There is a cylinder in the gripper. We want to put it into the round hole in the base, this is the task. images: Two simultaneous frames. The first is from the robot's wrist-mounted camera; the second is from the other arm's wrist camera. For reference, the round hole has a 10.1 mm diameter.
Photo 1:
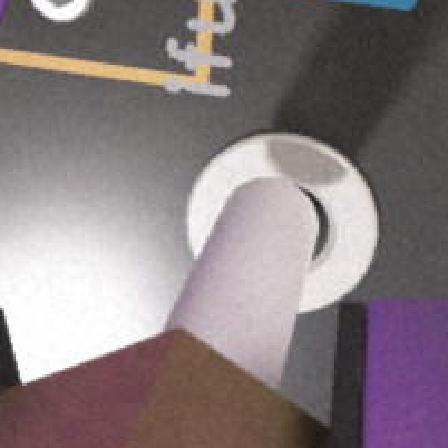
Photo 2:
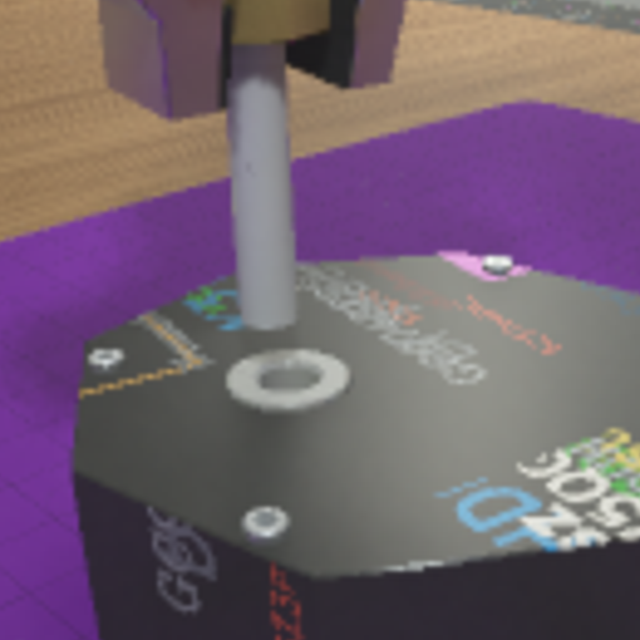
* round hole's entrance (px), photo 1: [281, 229]

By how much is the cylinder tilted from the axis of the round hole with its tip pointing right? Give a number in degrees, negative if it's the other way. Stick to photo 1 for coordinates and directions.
1
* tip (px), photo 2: [270, 317]

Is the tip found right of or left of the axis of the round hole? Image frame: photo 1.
left

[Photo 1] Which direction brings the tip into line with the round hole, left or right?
right
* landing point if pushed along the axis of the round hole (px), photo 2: [272, 366]
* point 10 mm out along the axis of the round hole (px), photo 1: [270, 269]
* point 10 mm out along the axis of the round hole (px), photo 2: [285, 318]

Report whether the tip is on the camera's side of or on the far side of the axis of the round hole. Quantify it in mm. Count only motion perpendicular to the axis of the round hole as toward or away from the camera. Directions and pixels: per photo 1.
camera's side, 4.1 mm

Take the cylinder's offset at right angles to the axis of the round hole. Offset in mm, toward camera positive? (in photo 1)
4.1 mm
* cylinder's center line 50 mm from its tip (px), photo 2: [252, 5]
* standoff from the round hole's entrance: 8.8 mm
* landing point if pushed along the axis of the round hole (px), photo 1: [279, 191]
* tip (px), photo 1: [269, 224]

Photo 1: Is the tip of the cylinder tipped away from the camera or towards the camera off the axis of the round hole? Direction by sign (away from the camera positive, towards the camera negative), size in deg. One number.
1
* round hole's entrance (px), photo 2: [288, 375]
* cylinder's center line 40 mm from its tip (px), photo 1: [189, 441]
